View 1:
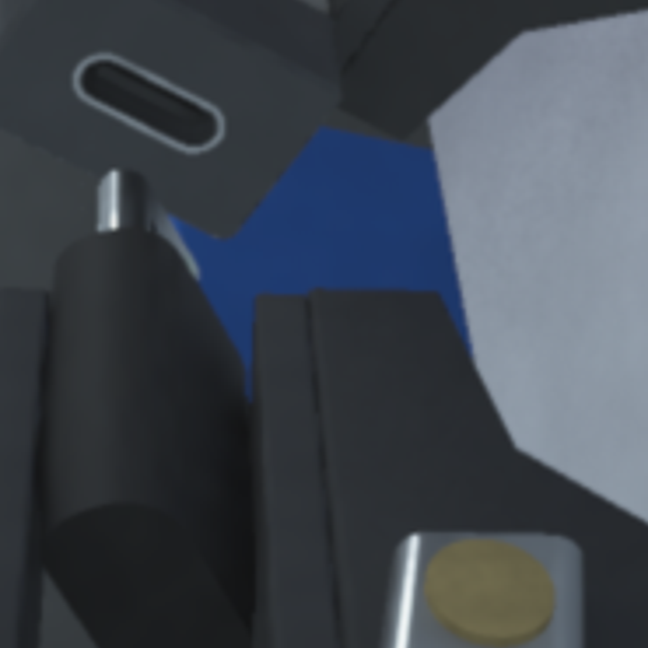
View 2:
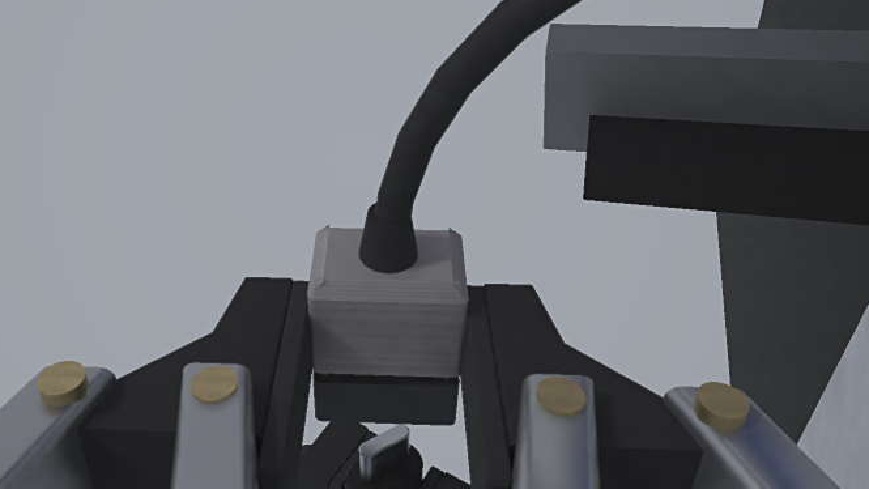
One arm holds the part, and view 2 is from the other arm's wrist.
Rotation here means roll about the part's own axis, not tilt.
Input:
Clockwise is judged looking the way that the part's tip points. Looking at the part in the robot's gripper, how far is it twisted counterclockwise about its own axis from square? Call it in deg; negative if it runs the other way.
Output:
26

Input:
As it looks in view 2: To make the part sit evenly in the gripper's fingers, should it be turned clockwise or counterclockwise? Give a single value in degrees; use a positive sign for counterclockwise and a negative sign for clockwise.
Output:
26

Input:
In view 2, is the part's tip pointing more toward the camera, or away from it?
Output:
toward

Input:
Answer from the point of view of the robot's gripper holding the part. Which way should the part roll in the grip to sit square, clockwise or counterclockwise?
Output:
clockwise

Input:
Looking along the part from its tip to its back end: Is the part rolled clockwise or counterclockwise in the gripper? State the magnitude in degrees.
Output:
26 degrees clockwise
